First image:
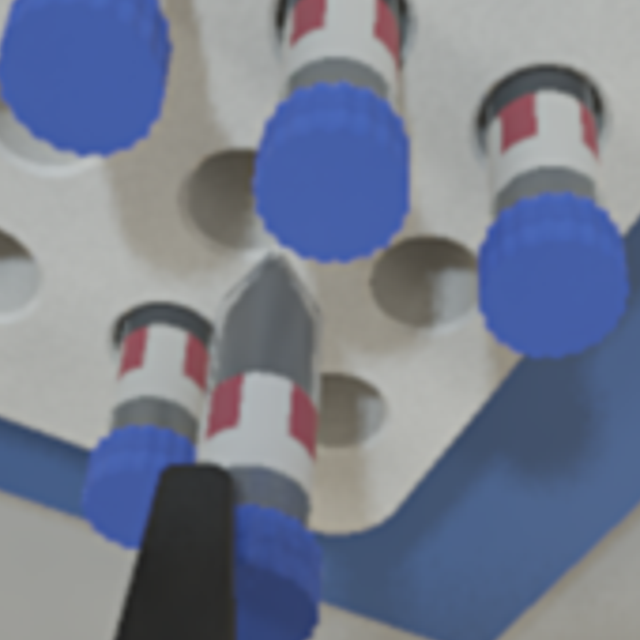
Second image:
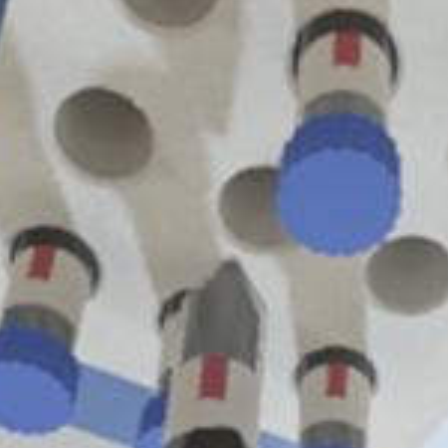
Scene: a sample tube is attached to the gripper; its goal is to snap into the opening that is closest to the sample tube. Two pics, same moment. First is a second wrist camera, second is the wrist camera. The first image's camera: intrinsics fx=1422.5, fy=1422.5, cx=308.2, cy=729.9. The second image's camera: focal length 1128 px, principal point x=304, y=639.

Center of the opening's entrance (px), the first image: x=244, y=205
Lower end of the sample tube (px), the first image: x=275, y=261
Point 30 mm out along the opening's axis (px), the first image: x=222, y=402
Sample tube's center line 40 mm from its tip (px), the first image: x=246, y=554
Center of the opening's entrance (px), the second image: x=264, y=211
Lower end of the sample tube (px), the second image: x=230, y=262
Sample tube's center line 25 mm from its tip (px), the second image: x=215, y=402
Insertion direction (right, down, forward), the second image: [0.04, -0.84, 0.54]
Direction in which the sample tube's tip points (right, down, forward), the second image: [0.03, -0.84, 0.54]
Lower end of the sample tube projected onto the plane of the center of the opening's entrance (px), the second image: x=235, y=215
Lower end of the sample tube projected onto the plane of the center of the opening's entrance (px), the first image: x=281, y=201

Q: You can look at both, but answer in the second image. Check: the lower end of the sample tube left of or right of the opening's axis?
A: Left

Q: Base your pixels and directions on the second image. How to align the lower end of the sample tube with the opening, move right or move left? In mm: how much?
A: Right, 3.9 mm

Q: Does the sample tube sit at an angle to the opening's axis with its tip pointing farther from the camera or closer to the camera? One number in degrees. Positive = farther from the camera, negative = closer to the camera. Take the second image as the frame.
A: 0

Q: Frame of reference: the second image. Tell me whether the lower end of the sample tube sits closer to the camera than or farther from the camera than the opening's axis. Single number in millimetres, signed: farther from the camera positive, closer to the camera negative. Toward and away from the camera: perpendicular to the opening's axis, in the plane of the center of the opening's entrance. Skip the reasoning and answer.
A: 1.2

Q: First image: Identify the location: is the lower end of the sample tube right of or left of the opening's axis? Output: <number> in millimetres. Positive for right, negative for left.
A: 3.9

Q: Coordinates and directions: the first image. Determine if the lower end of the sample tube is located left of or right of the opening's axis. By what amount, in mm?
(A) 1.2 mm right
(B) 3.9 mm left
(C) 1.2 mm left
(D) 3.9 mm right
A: D
